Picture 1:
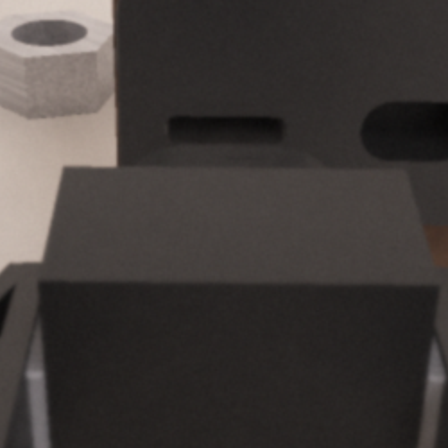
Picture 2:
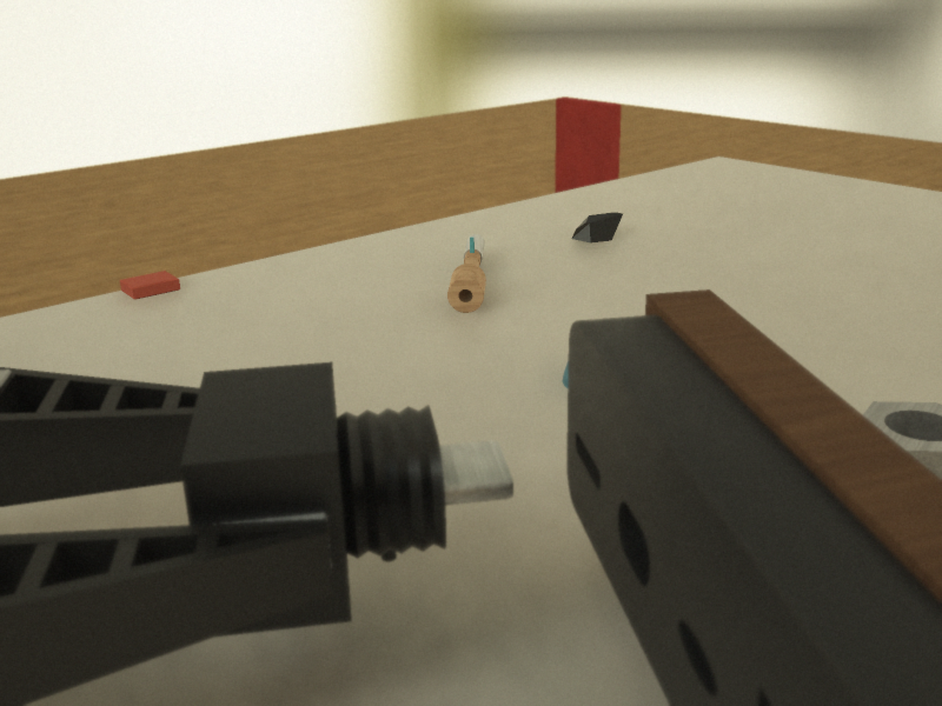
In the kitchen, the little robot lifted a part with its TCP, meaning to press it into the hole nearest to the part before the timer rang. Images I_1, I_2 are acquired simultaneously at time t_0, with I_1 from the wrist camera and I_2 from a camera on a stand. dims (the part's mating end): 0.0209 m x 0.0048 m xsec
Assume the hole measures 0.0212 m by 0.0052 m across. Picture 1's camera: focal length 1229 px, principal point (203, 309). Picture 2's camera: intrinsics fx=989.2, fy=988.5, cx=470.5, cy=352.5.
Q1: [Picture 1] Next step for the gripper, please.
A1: It's lined up and straight, so slide it straight in.
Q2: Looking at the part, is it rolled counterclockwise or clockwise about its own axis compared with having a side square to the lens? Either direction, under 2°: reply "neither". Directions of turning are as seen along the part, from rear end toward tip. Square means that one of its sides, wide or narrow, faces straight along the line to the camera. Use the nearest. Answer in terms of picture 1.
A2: clockwise
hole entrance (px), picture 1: (226, 129)
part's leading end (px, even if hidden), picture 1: (227, 177)
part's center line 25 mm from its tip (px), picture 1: (229, 254)
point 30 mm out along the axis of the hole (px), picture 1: (228, 210)
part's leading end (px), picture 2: (504, 468)
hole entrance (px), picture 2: (587, 460)
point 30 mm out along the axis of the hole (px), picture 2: (454, 473)
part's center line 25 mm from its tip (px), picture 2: (391, 478)
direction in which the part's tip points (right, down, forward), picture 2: [0.99, -0.08, 0.13]
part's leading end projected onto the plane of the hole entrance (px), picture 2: (587, 460)
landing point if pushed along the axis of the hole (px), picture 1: (226, 129)
